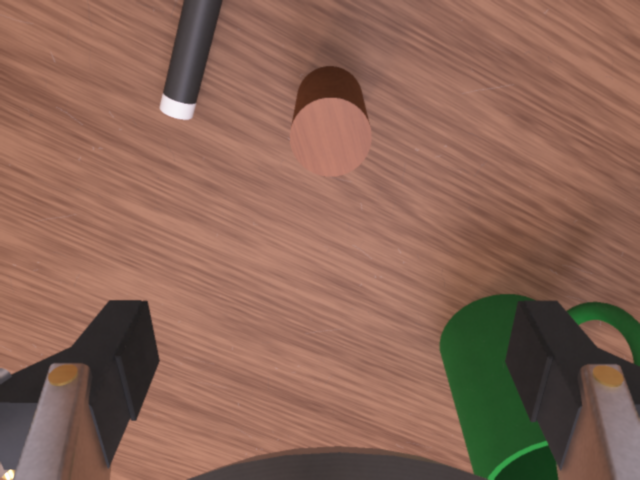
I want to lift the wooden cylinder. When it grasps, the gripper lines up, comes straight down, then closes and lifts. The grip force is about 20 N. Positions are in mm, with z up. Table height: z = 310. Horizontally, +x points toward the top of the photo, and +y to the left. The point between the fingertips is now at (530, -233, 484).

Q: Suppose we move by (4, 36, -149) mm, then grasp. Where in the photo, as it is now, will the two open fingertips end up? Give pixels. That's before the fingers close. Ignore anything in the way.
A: (166, 116) and (335, 115)

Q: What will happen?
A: A finger hits the wooden cylinder on the way in.
